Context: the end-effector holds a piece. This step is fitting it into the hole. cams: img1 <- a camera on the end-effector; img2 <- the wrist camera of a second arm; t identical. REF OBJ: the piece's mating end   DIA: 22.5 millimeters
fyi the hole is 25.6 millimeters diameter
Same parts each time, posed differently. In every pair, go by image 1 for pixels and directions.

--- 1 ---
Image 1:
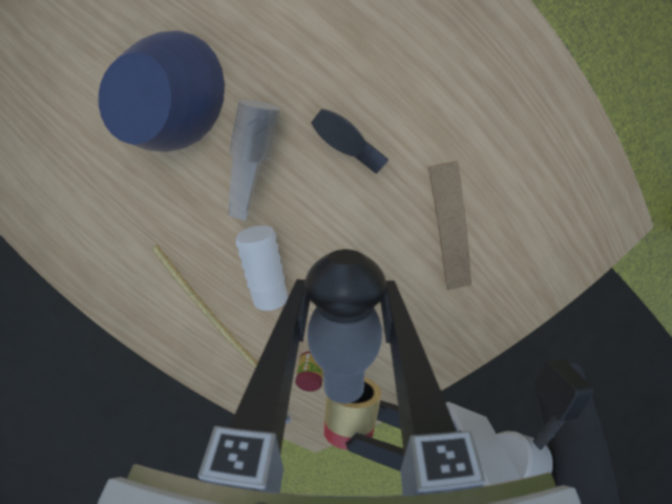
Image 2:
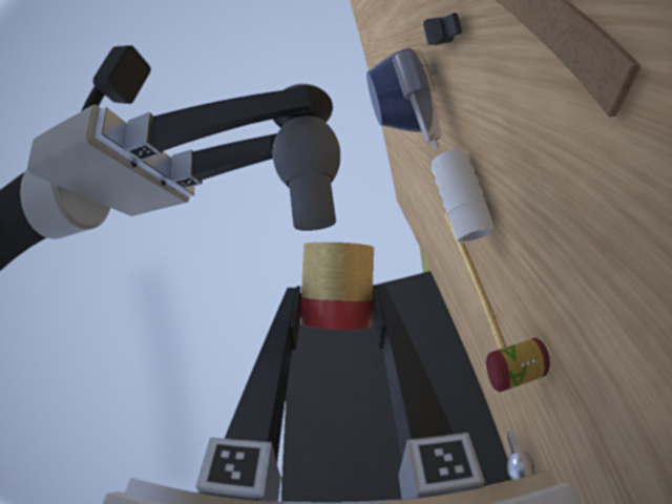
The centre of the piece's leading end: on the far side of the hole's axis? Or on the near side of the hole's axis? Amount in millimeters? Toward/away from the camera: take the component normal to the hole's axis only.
14.0 mm to the near side

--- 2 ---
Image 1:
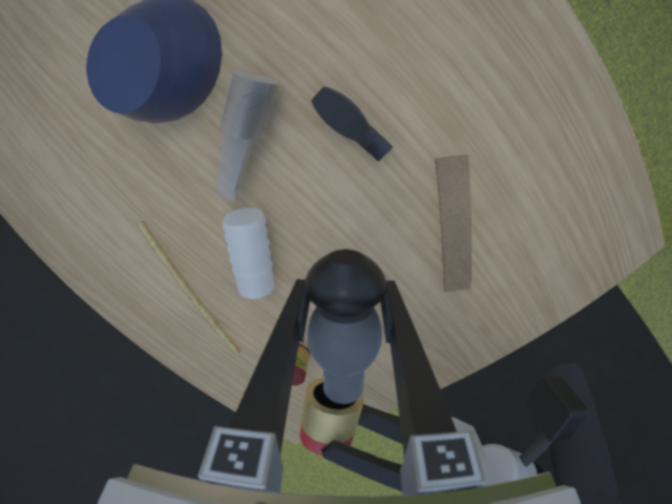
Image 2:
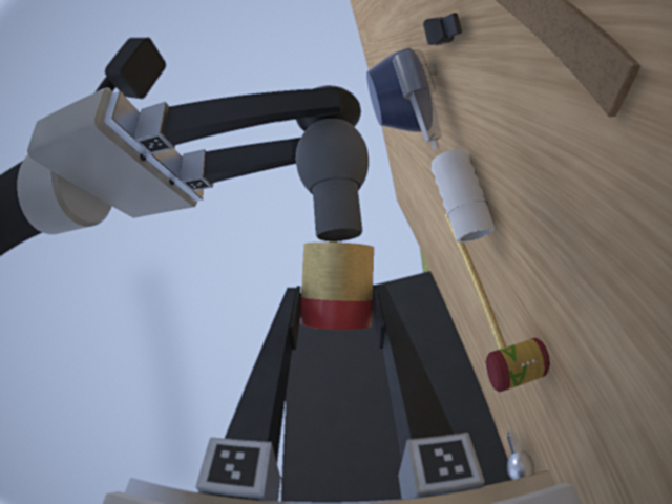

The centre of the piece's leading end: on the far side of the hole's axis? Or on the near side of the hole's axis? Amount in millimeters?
1.0 mm to the far side

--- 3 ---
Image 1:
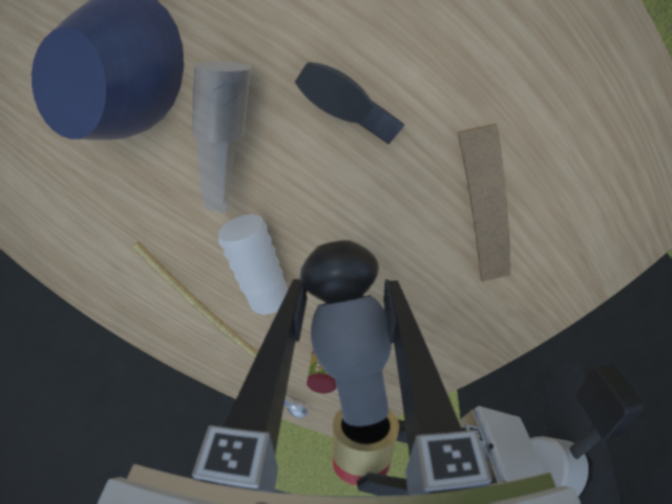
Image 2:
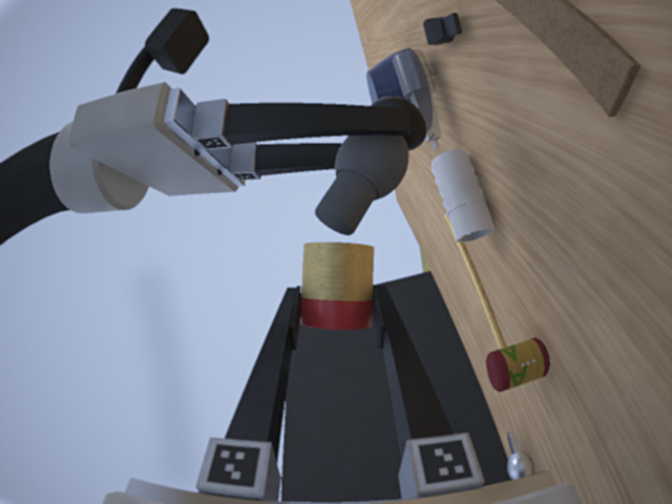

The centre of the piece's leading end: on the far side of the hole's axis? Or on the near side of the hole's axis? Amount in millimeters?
3.3 mm to the near side

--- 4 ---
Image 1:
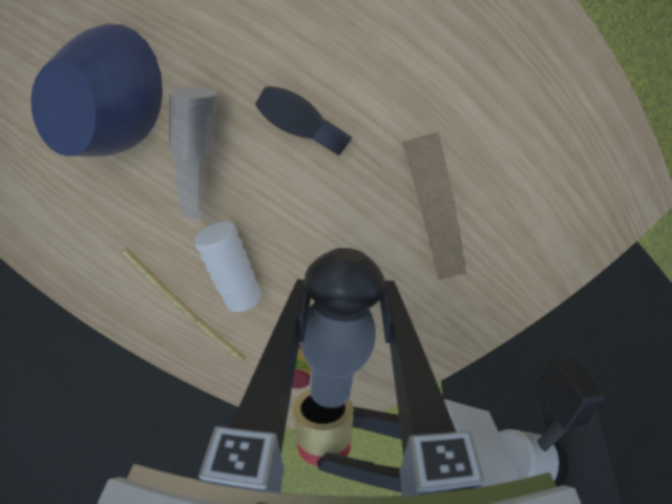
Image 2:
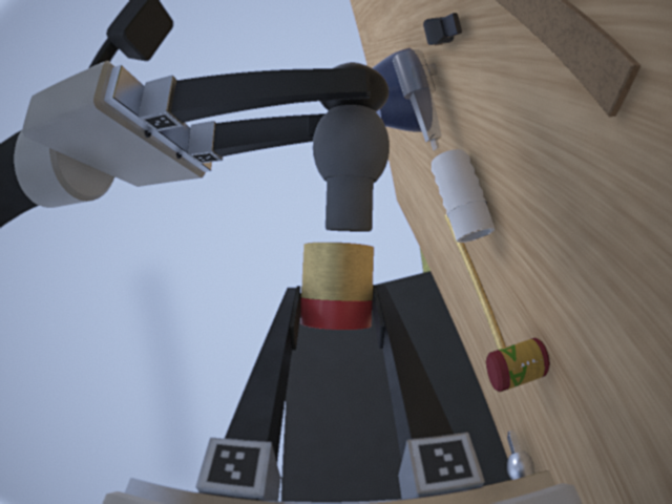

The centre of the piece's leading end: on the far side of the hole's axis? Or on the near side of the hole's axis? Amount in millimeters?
4.3 mm to the far side

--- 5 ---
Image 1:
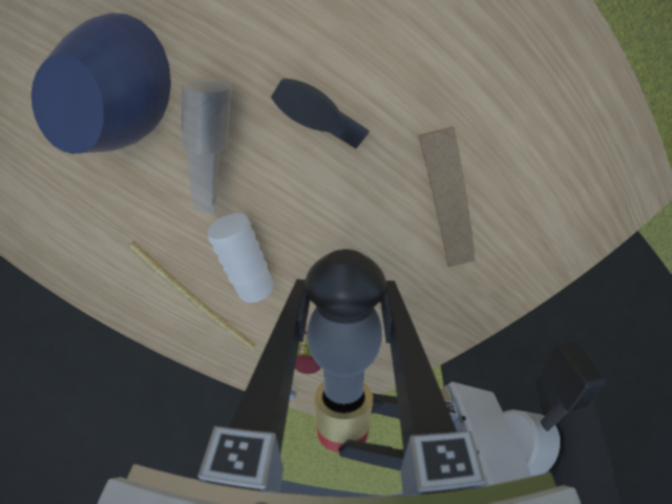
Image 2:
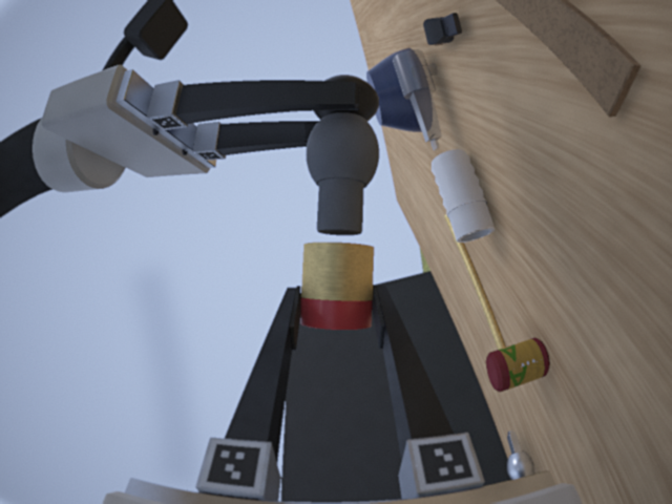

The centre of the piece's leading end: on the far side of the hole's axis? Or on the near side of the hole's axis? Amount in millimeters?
0.0 mm

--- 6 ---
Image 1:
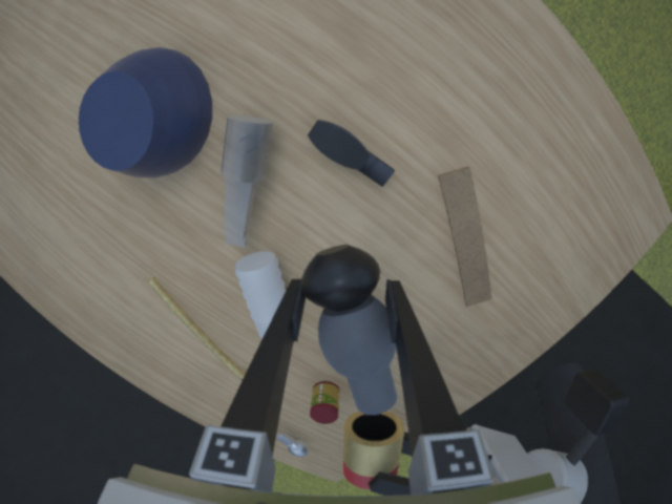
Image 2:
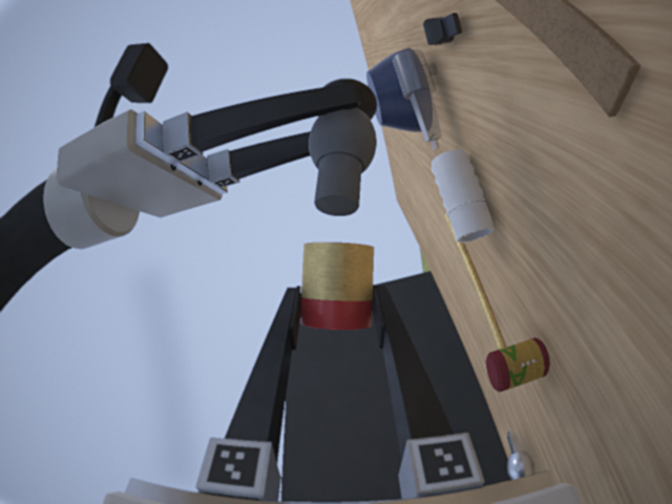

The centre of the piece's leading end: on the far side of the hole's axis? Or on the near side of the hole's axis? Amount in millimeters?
1.9 mm to the near side
